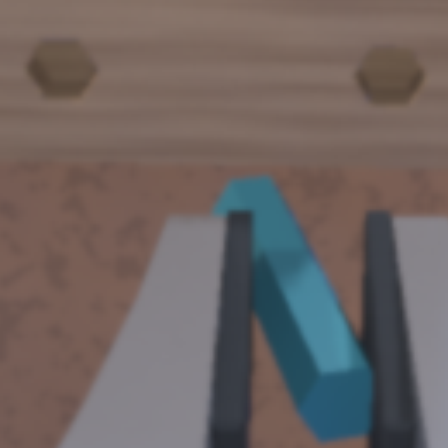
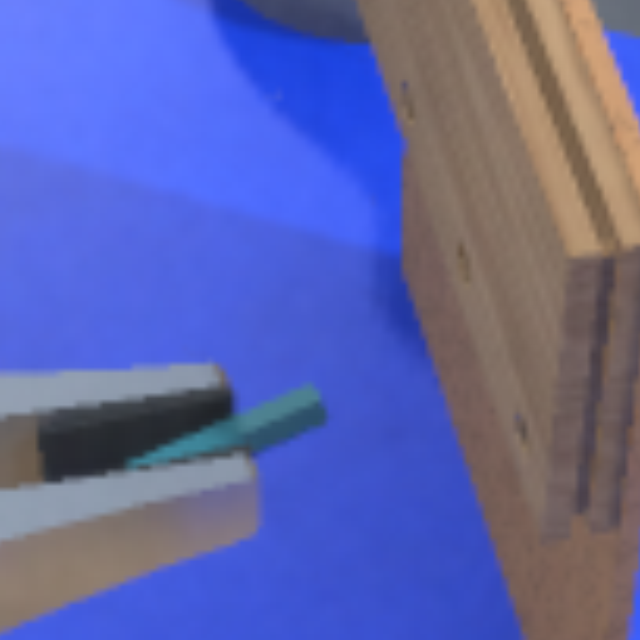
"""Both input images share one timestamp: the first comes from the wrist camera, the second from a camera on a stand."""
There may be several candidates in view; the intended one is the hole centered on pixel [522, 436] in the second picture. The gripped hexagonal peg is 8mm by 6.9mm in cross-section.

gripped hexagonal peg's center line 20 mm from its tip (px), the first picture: (299, 312)
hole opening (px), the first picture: (390, 77)
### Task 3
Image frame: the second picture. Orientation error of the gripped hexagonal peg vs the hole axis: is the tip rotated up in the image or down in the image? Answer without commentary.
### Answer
up
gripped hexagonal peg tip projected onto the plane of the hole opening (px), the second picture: (499, 370)
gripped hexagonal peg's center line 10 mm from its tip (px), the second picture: (264, 427)
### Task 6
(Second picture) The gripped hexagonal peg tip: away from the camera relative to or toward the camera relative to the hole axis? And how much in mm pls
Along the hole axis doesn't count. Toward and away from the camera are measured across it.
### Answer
away, 9.7 mm
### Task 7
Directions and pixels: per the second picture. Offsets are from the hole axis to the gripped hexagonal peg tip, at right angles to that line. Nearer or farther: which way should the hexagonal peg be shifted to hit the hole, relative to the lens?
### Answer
Nearer
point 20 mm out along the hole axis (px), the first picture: (395, 153)
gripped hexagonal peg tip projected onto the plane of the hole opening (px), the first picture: (264, 79)
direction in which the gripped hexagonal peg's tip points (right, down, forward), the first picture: [-0.27, -0.40, 0.88]
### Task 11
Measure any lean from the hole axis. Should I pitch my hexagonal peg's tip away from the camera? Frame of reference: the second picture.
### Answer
No.
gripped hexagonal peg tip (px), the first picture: (249, 208)
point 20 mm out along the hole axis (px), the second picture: (406, 458)
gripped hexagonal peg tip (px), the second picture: (316, 403)
